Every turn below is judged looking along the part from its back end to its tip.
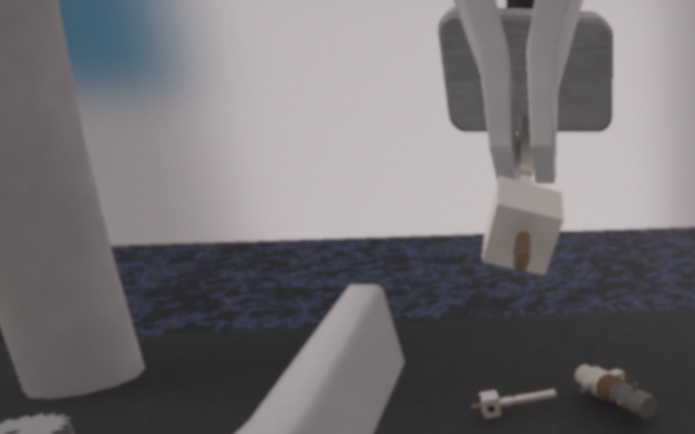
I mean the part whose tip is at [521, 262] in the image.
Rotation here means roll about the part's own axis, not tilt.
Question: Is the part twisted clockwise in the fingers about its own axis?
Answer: No
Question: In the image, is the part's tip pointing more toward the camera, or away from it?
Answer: Toward
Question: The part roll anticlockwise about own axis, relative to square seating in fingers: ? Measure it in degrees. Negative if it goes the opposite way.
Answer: +18.7
